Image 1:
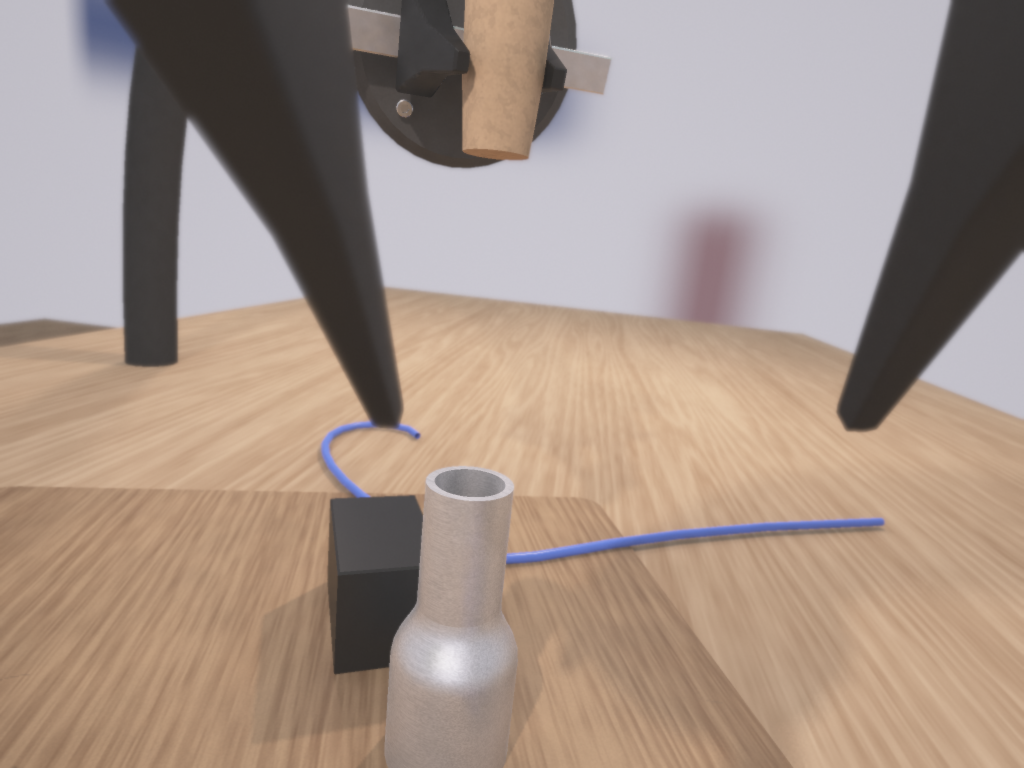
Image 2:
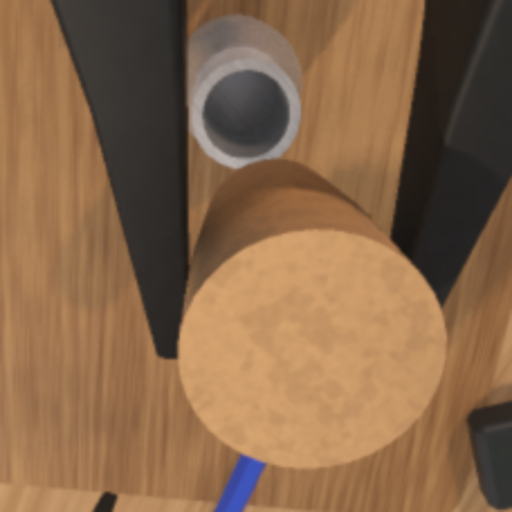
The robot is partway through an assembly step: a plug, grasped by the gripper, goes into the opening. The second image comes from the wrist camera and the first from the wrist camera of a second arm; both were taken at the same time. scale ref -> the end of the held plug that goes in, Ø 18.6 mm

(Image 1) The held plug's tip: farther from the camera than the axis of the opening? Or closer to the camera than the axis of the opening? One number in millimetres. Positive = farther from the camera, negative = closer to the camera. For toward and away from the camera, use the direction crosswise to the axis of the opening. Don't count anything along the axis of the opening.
-0.6
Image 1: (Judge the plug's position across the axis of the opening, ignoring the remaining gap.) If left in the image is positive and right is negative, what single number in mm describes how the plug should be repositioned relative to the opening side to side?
-0.9 mm
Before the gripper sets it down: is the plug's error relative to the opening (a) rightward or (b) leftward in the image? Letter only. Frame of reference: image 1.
b
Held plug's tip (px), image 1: (495, 154)
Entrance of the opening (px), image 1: (470, 482)
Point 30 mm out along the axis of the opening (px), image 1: (480, 371)
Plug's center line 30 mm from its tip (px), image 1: (508, 12)
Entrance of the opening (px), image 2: (246, 115)
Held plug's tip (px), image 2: (272, 225)
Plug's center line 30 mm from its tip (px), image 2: (303, 332)
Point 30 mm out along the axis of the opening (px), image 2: (254, 140)
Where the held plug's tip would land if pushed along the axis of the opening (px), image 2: (241, 116)
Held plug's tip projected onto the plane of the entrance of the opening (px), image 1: (466, 482)
